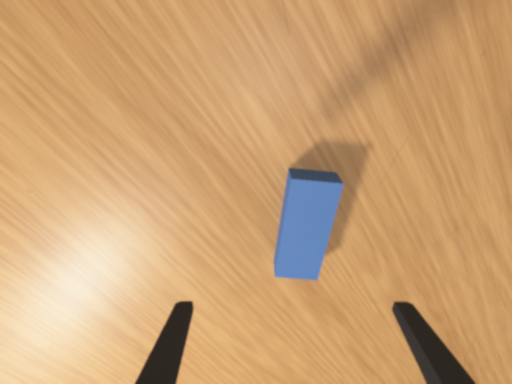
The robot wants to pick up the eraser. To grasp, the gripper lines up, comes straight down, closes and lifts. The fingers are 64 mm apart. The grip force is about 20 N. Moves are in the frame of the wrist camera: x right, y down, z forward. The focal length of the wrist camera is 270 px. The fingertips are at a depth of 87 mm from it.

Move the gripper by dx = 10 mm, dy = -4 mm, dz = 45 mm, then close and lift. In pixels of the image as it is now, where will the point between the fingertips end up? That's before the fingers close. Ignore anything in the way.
[299, 257]

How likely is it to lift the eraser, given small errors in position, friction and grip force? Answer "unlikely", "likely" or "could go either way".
likely
